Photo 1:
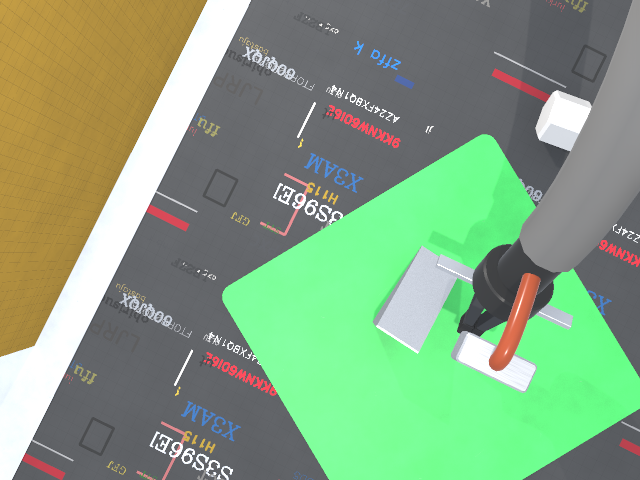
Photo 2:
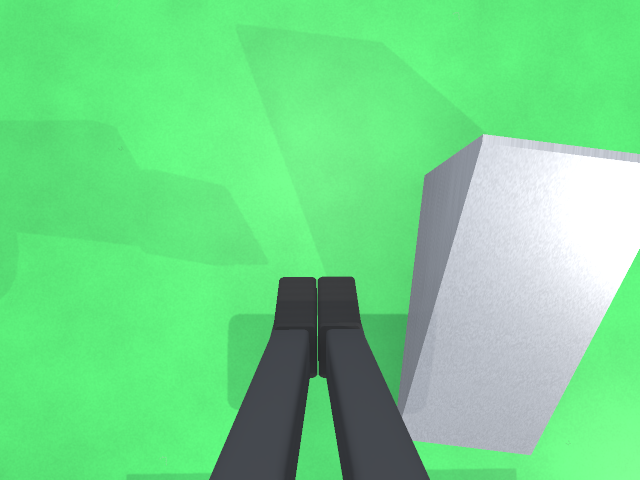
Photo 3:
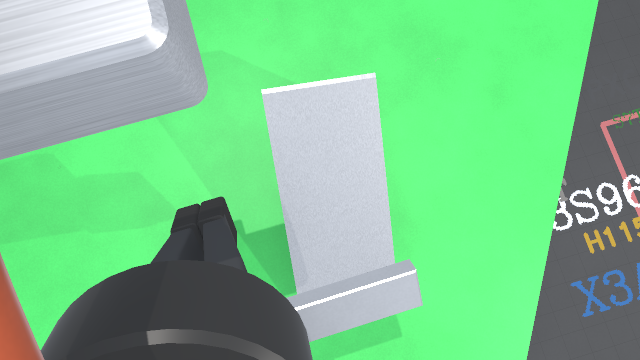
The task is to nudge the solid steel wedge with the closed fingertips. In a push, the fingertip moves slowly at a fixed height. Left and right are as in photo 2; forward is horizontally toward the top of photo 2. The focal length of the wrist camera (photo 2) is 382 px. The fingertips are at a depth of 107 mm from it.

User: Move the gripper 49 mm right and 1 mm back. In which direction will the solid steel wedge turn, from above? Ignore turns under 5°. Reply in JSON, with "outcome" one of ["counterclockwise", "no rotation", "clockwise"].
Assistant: {"outcome": "counterclockwise"}

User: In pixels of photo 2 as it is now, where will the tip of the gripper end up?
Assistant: [491, 304]

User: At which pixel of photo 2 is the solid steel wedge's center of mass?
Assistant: [501, 276]
